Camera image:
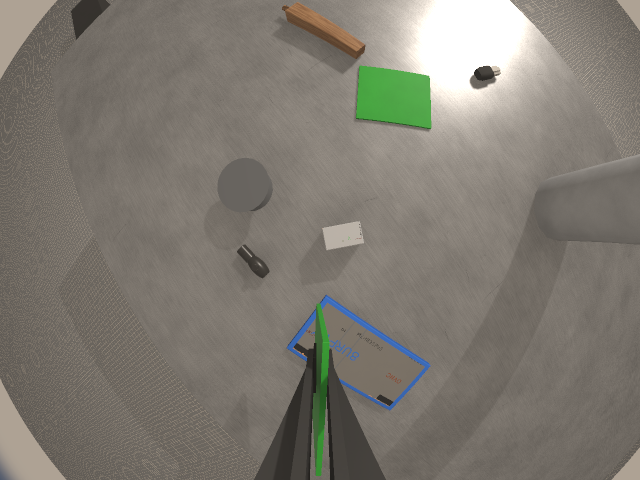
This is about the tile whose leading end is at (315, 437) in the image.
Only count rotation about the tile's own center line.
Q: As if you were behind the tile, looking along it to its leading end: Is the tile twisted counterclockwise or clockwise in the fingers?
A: Counterclockwise
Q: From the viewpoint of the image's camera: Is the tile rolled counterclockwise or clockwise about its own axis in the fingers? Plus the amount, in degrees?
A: Counterclockwise, 2.9°
